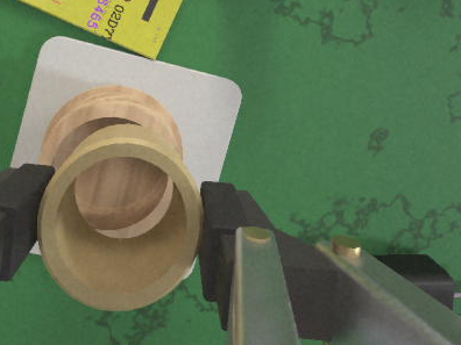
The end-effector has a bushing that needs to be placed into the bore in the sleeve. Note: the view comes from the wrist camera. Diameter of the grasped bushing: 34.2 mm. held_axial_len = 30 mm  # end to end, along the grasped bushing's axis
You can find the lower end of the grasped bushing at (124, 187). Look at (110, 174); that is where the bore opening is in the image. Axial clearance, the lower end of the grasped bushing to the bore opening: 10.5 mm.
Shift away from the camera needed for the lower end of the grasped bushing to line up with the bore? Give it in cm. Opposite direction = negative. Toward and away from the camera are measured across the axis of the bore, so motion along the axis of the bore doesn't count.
0.11

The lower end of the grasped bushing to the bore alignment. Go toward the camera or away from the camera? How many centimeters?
0.11 cm away

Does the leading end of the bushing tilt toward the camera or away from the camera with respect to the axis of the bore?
away

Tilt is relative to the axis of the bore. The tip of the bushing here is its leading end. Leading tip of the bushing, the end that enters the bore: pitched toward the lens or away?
Away

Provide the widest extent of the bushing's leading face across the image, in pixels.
130

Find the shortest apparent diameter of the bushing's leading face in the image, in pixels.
123

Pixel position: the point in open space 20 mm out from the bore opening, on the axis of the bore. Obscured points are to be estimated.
(105, 207)

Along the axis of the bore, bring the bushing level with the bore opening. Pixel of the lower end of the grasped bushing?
(125, 171)
